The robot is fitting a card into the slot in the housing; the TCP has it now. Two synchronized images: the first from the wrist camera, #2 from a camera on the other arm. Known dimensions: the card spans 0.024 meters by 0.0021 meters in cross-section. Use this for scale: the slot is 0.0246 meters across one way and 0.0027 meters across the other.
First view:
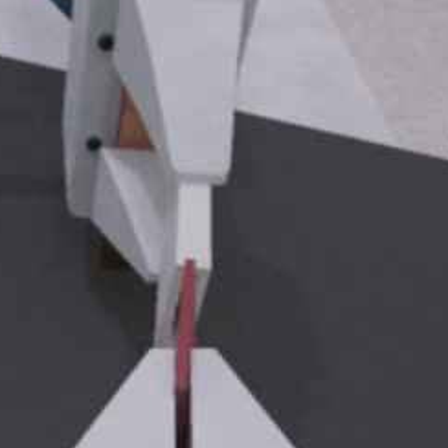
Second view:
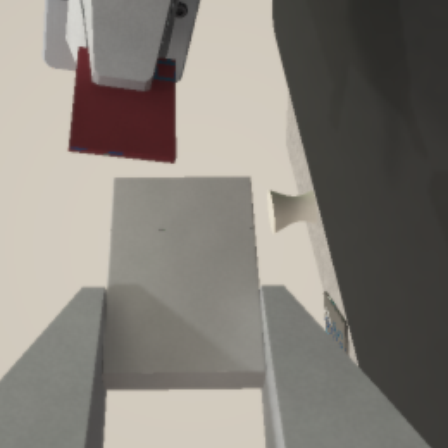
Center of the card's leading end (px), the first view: x=190, y=303
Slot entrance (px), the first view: x=180, y=315
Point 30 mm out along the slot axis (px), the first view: x=176, y=425
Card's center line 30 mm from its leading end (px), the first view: x=181, y=424
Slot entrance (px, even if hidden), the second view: x=182, y=188
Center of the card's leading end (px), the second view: x=122, y=155
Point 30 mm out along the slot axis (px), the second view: x=181, y=91
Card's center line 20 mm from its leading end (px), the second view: x=125, y=90
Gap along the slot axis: 9 mm
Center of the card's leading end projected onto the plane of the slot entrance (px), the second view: x=120, y=188
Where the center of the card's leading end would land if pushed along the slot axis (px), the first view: x=191, y=271

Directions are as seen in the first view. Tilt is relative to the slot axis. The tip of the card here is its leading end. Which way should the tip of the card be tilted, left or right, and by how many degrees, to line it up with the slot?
Left, 2 degrees

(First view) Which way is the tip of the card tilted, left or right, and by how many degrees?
Right, 2 degrees

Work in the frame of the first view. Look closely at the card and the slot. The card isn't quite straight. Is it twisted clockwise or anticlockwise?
anticlockwise

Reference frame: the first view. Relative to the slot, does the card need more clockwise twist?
Yes.

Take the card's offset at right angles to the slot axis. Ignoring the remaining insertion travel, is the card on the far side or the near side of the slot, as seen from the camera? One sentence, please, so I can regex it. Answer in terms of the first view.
It is on the near side.

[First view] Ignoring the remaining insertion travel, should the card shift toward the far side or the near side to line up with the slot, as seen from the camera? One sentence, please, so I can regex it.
It should shift toward the far side.
